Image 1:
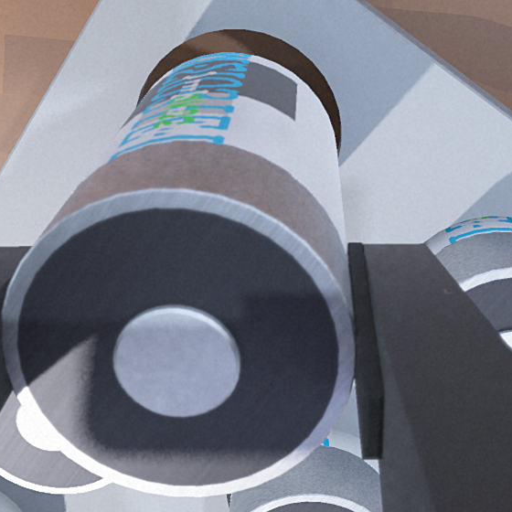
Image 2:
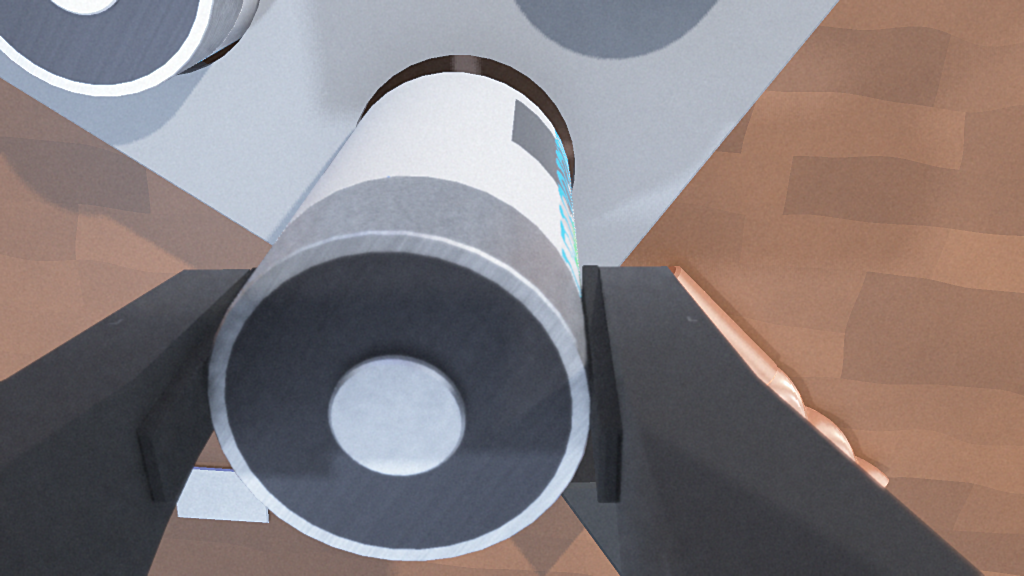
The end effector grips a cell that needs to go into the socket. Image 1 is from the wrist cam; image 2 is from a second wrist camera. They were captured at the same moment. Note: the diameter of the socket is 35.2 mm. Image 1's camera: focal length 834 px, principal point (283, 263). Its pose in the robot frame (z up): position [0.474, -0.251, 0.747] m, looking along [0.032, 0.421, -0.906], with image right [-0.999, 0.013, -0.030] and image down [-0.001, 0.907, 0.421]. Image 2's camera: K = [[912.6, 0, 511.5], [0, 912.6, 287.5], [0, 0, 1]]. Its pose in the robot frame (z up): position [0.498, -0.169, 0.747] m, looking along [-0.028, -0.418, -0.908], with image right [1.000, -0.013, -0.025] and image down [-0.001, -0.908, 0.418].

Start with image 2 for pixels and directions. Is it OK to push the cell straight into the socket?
Yes. It's lined up and straight, so slide it straight in.
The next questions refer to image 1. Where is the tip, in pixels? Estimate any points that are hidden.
(232, 157)
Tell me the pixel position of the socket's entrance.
(237, 135)
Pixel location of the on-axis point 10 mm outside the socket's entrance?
(232, 153)
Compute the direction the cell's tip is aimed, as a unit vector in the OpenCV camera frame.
[0.03, -0.42, 0.91]
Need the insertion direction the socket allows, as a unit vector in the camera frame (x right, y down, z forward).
[0.03, -0.42, 0.91]
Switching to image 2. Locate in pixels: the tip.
(457, 185)
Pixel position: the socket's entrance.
(462, 169)
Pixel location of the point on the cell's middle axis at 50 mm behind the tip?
(414, 350)
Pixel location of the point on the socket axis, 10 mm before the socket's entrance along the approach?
(457, 189)
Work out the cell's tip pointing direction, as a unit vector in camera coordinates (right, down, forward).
[0.03, -0.42, 0.91]
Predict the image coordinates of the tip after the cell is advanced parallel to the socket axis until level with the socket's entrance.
(462, 165)
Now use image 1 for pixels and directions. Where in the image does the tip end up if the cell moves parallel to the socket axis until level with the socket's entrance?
(237, 139)
